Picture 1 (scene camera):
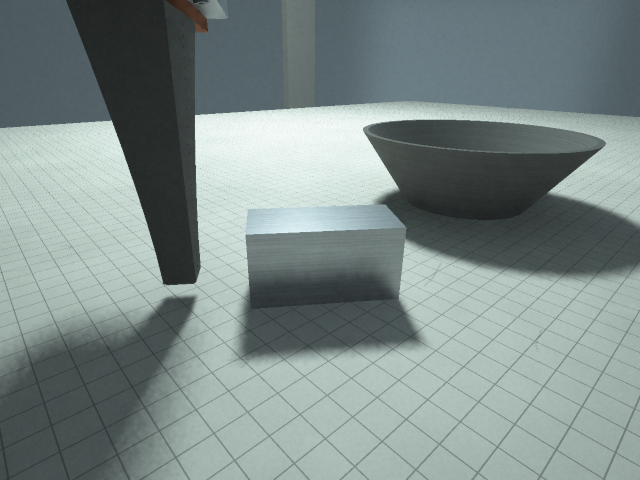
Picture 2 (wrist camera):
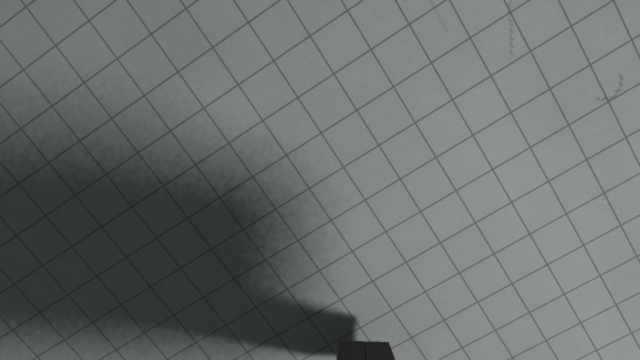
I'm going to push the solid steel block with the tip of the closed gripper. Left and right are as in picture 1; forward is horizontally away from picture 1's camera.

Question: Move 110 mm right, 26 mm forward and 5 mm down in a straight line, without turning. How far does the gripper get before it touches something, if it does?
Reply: About 19 mm
